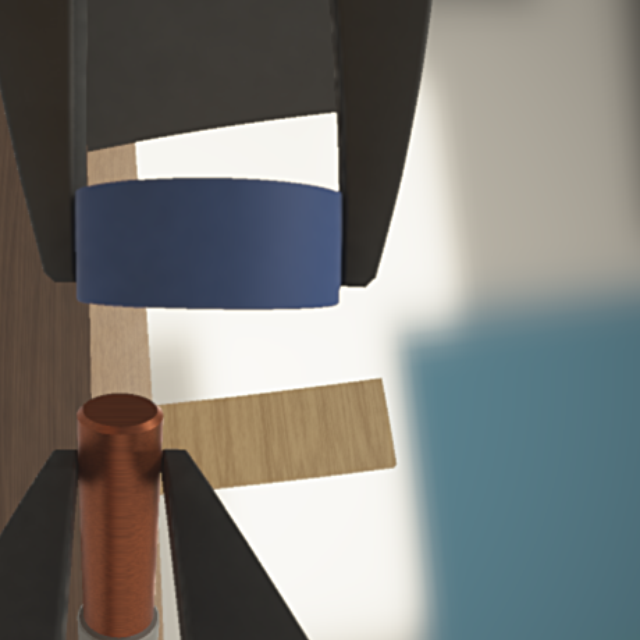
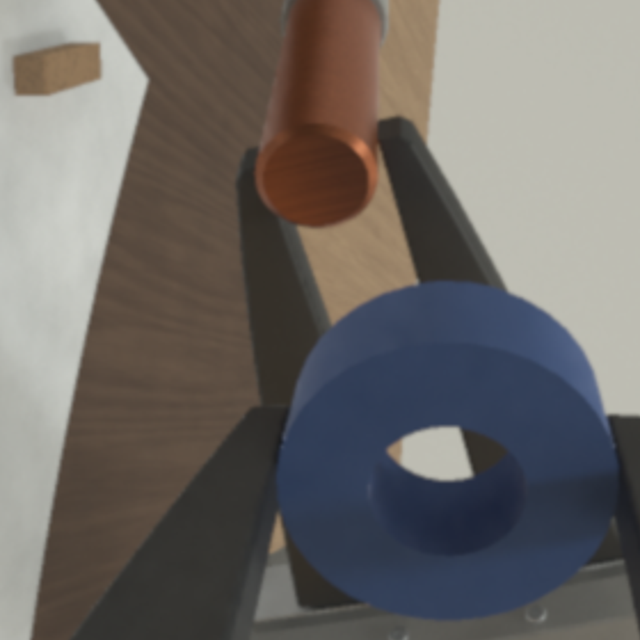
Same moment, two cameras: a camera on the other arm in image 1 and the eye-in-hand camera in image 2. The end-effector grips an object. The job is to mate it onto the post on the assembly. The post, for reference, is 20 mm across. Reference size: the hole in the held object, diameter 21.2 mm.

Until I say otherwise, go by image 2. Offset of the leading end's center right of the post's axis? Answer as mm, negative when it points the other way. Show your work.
Leading end at (447, 421), post at (316, 181)
Gap along the axis ≈ 33.7 mm
Pushed straight on, it lands at (438, 284)
Its miss has a component of 122.9 px right
Scale that way ≈ 5.99 px/mm
Offset = 122.9 / 5.99 = 20.5 mm
So: 20.5
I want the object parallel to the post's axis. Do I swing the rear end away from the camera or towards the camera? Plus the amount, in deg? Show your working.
If it were straight, the object would be seen about 44° from end-on
It's seen about 32° from end-on
Its rear end leans 44 - 32 = 12° towards the camera, so its leading end points away from the camera
So: 12° away
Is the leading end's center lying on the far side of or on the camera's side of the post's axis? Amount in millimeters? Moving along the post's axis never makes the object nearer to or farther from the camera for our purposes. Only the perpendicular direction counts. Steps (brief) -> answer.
Image 2: leading end at (447, 421), post at (316, 181)
Image 1: leading end at (208, 299), post at (120, 408)
Let g be the gap along the axis, d the offset away from image 2's camera, and s the offset to the right in image 2
s ≈ 20.5 mm
In image 2 it looks 33.0 mm out along the axis: 0.52 g + 0.85 d - 0.1 s = 33.0
In image 1 it looks 19.0 mm out along the axis: 0.89 g - 0.44 d - 0.1 s = 19.0
Solving: g = 33.8 mm, d = 20.6 mm
So: 20.6 mm to the far side
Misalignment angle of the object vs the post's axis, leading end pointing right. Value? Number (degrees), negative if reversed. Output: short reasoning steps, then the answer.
Leading end at (447, 421)
10 mm back along its center line: (447, 458)
If it were straight, that would be at (451, 470)
The difference has a component of 4.3 px left
At about 7.11 px/mm, that's 4.3 / 7.11 = 0.6 mm
Its rear end leans asin(0.6 / 10) = 3° that way, so its leading end points right
So: 3
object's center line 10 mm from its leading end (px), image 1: (208, 242)
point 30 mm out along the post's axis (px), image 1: (121, 282)
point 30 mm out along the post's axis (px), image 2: (304, 294)
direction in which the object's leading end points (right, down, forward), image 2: [-0.01, -0.42, 0.91]
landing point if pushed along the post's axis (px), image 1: (197, 466)
